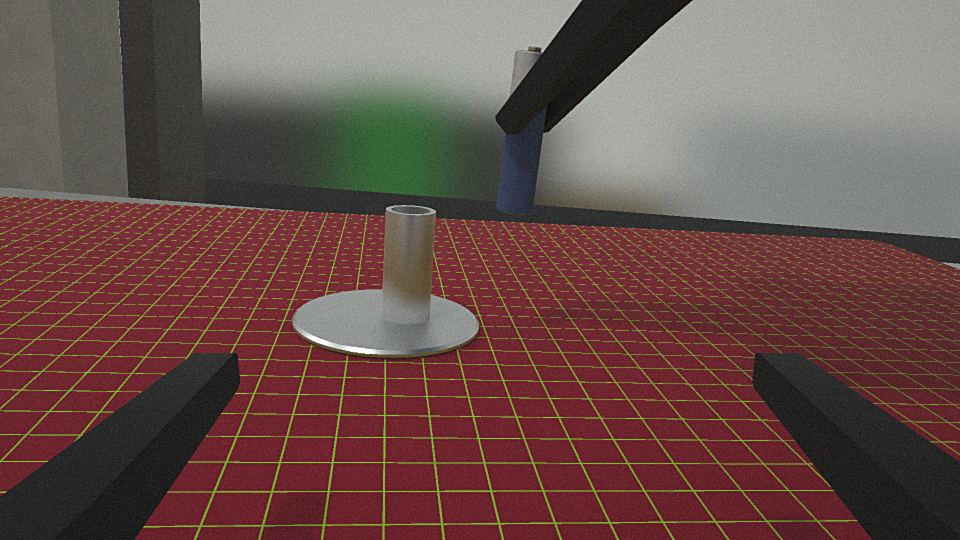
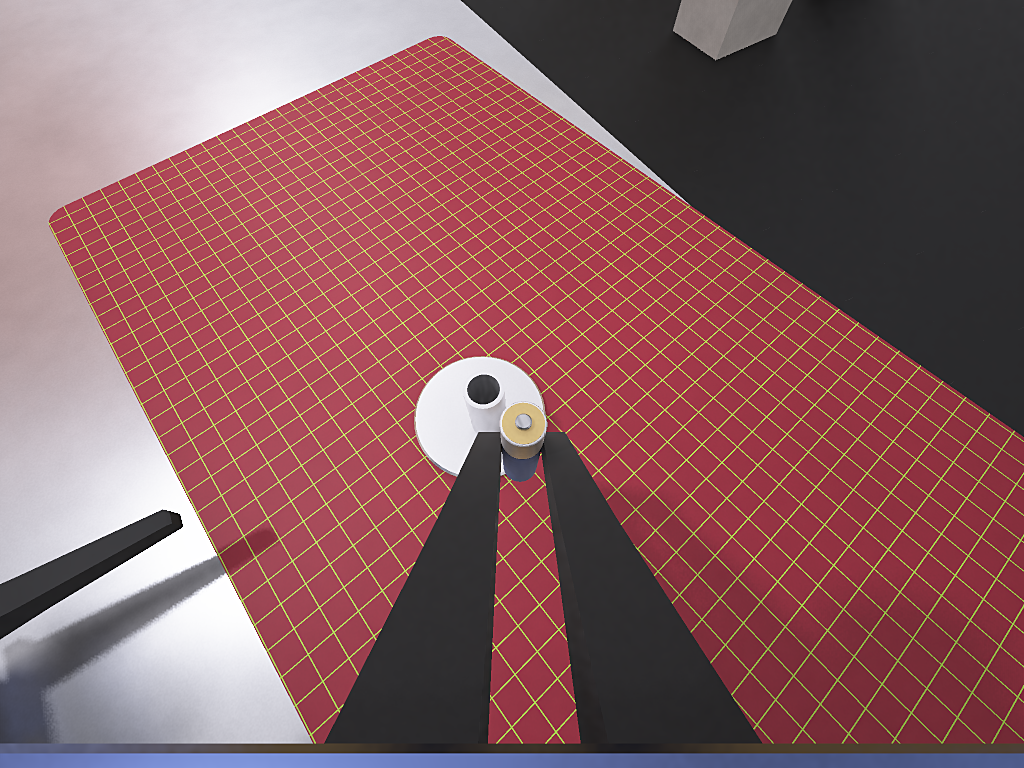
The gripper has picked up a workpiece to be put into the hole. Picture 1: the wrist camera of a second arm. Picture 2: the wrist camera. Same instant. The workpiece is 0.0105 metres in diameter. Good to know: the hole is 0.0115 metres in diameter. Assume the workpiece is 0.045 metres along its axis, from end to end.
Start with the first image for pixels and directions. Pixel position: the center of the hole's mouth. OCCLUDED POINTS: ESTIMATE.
[411, 210]
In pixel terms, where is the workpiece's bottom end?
[514, 211]
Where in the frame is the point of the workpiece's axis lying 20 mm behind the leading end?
[523, 141]
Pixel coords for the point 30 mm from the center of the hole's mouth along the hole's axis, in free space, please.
[416, 105]
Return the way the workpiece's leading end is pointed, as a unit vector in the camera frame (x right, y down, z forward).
[-0.11, 0.96, 0.27]
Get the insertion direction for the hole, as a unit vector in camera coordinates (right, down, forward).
[-0.08, 0.96, 0.27]
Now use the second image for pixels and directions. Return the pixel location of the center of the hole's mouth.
[483, 389]
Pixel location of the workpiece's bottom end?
[519, 465]
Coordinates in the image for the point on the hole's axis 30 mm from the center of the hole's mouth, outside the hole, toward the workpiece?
[475, 346]
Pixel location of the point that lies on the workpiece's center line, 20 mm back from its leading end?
[521, 449]
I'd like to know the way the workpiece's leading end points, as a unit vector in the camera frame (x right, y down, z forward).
[0.00, 0.39, 0.92]
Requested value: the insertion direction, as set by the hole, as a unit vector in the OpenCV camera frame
[0.01, 0.42, 0.91]
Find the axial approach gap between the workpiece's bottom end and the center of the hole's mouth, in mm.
2.9
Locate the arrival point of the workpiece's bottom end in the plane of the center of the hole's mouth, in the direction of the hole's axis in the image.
[519, 467]
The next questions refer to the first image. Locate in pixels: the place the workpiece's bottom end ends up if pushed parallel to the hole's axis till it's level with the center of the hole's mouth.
[513, 220]
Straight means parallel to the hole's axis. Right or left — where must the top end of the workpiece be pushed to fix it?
It must be pushed to the left.
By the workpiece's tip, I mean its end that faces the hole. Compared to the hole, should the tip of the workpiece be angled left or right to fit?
Right.
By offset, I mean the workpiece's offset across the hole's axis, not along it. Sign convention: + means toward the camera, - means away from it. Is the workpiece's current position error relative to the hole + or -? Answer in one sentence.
The error is +.
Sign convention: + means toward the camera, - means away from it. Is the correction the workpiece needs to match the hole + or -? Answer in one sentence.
The correction is -.
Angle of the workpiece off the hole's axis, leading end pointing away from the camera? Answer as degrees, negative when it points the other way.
0.6
